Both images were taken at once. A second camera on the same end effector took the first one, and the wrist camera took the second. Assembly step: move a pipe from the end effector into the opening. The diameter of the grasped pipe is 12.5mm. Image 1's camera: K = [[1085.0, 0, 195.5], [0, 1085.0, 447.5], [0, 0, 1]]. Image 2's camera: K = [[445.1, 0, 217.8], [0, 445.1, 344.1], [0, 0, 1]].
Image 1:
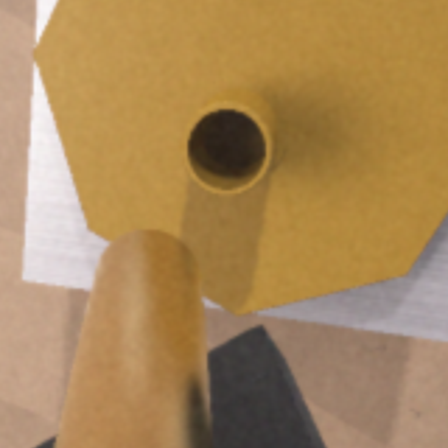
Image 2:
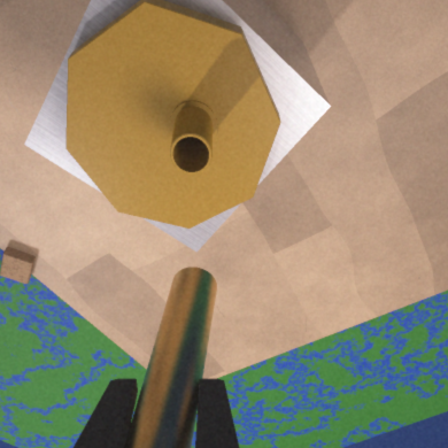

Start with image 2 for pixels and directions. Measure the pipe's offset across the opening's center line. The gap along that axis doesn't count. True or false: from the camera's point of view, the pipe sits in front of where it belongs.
True
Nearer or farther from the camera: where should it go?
farther
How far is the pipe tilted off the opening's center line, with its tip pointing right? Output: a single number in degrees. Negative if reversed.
6.0
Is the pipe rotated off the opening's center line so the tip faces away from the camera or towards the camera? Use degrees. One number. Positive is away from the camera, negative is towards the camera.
4.3
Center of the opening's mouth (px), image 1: (226, 150)
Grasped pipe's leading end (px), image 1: (147, 281)
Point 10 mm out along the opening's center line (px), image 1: (222, 158)
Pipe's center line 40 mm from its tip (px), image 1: (139, 415)
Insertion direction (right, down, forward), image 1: [0.10, -0.39, 0.91]
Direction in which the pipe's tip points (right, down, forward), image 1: [-0.02, -0.42, 0.91]
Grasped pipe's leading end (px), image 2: (194, 285)
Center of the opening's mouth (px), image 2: (191, 155)
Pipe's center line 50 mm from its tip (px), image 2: (160, 437)
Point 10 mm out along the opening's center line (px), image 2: (190, 167)
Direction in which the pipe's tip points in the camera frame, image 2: [0.10, -0.69, 0.72]
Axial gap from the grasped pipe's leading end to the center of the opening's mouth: 81.2 mm
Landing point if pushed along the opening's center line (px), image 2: (201, 150)
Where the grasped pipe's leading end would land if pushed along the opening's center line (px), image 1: (211, 171)
